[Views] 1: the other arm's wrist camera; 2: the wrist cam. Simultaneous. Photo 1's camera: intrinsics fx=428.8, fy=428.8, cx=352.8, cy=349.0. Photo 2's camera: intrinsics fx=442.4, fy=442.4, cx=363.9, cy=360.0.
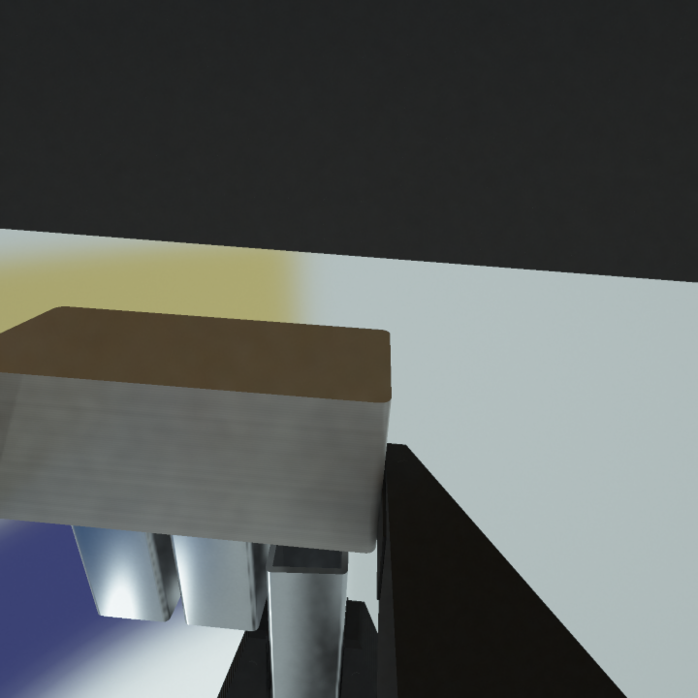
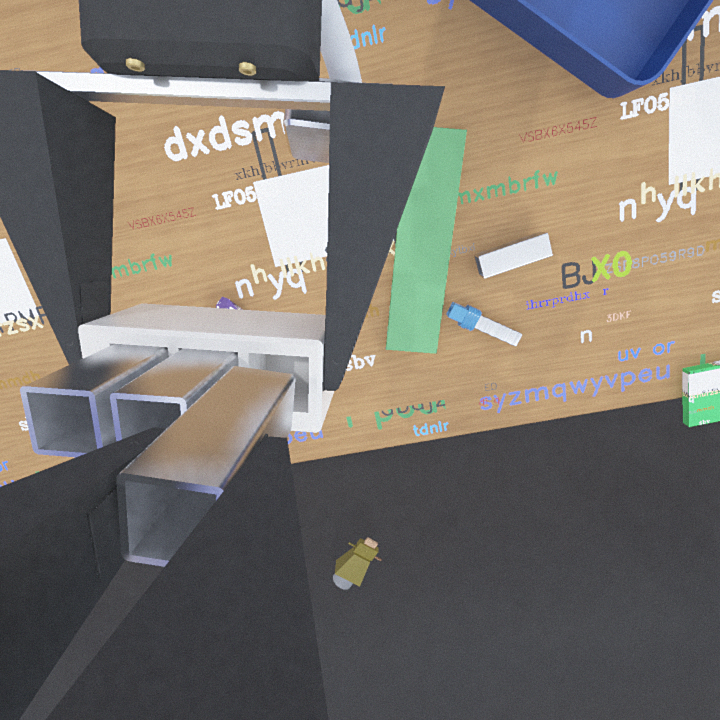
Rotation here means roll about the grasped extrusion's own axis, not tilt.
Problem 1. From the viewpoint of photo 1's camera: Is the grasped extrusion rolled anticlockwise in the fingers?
yes

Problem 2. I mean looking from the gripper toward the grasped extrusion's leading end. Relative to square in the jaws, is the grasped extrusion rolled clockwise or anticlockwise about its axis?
clockwise

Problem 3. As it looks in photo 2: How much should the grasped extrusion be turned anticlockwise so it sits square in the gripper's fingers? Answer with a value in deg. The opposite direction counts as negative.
4

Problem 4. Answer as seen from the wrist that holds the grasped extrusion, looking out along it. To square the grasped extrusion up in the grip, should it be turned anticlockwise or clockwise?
anticlockwise
